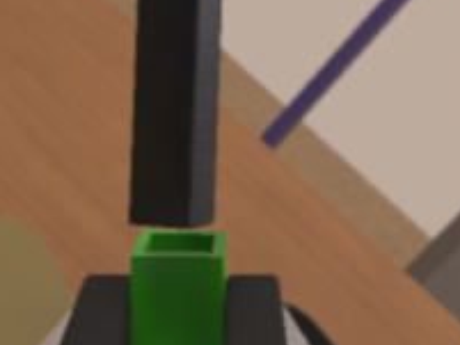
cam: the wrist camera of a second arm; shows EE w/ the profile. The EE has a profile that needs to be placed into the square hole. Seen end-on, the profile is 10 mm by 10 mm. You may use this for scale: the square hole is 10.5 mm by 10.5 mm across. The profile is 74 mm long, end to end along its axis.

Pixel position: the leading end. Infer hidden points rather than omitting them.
(172, 223)
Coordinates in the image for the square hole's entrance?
(180, 242)
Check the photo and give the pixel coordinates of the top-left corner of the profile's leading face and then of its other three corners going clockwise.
(126, 224), (155, 218), (215, 223), (190, 230)
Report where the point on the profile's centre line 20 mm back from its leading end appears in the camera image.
(177, 88)
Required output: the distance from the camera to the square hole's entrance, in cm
14.3 cm
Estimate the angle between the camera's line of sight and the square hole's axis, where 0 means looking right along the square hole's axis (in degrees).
73
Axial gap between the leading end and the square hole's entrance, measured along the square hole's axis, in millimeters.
5.7 mm
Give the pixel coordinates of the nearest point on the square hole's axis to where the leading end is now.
(180, 207)
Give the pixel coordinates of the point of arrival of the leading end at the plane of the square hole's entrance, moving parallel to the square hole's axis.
(172, 261)
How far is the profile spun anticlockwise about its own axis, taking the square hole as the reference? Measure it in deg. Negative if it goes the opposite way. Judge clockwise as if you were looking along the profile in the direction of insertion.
-18
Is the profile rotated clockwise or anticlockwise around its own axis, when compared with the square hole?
clockwise
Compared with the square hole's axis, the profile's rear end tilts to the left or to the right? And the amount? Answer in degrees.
2° right
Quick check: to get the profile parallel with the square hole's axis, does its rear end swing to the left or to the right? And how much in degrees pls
2° left
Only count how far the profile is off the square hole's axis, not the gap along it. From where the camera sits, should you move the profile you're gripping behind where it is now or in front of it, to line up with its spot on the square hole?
Behind
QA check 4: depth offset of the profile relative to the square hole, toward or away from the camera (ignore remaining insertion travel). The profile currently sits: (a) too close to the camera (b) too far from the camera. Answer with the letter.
a
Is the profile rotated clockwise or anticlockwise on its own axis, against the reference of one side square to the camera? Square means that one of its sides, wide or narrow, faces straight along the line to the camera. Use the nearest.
clockwise
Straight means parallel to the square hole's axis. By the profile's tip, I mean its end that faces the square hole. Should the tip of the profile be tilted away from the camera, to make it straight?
Yes
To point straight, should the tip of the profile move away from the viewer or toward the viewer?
away
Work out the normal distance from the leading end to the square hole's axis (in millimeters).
9.6
